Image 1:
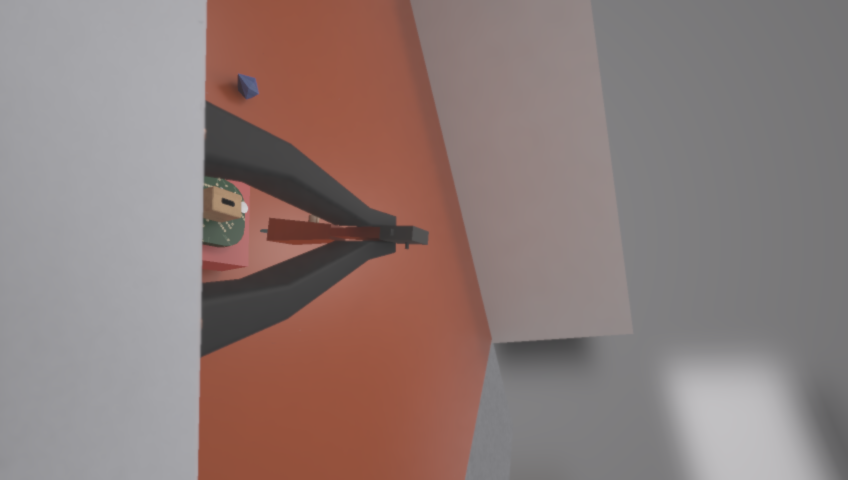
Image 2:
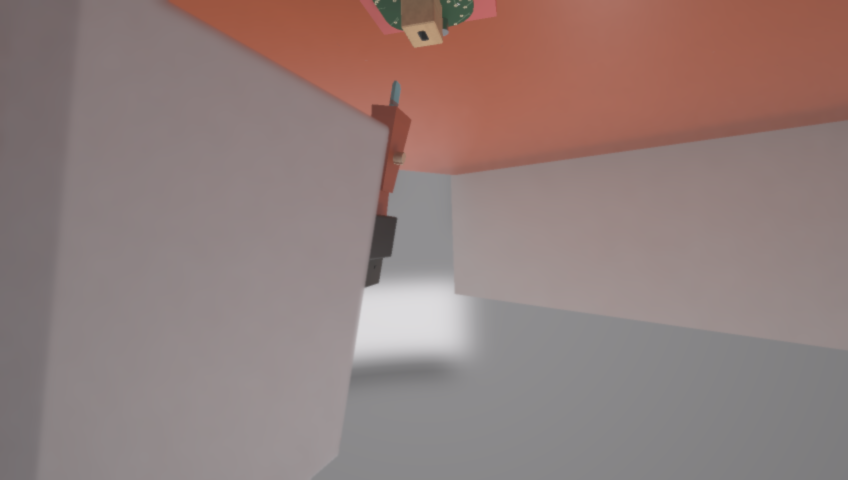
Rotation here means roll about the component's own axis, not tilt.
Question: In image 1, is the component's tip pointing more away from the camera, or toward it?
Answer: away
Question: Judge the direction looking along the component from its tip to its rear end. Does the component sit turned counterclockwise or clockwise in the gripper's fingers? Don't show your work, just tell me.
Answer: counterclockwise
